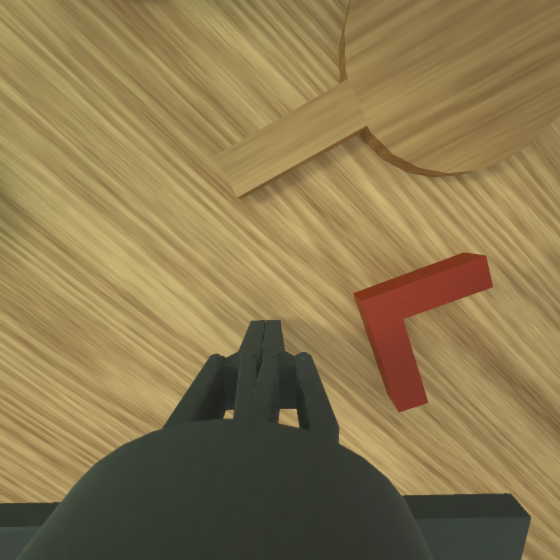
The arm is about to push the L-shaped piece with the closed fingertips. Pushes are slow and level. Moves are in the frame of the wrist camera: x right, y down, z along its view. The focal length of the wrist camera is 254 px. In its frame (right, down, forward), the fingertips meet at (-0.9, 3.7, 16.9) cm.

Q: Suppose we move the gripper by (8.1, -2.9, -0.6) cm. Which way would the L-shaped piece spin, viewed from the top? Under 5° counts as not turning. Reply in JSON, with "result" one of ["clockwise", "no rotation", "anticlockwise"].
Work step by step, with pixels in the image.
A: The push goes from (266, 335) to (392, 292).
In the image, it goes mostly right.
The center of mass is at (407, 323). Projected to the push's height, it's at (411, 326).
The push's line passes above the center of mass.
Pushing right, above the center of mass, turns it clockwise.
Answer: {"result": "clockwise"}
